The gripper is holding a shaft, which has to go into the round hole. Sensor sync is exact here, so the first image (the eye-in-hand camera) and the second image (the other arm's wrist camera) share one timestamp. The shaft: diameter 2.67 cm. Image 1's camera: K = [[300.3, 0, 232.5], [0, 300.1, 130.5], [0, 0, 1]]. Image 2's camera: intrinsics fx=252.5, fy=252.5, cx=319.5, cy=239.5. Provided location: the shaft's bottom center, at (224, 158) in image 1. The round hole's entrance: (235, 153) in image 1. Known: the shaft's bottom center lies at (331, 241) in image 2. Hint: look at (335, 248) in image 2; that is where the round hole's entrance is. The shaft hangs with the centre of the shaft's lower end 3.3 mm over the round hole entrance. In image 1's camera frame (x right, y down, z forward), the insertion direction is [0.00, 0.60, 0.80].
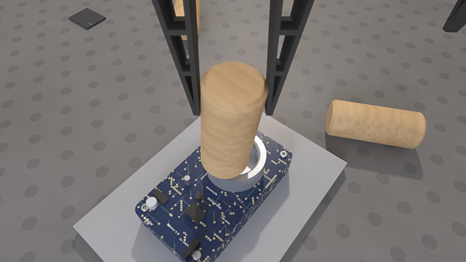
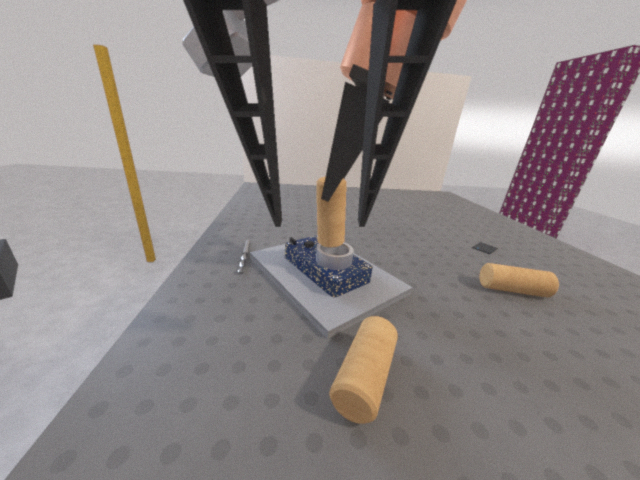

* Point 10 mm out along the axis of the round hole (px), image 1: (235, 143)
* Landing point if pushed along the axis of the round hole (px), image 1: (224, 161)
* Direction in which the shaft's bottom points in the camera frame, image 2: [0.02, 0.88, 0.48]
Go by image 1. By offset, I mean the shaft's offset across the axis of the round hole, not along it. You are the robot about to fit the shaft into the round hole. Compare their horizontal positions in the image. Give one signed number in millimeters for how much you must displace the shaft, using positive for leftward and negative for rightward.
-6.1 mm
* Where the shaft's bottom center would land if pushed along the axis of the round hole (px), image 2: (330, 244)
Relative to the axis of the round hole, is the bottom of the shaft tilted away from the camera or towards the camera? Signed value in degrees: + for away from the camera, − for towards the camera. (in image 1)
4
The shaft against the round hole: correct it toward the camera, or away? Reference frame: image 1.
away
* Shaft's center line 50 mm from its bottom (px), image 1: (232, 102)
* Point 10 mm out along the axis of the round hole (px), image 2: (336, 238)
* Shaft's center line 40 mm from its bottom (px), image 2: (331, 203)
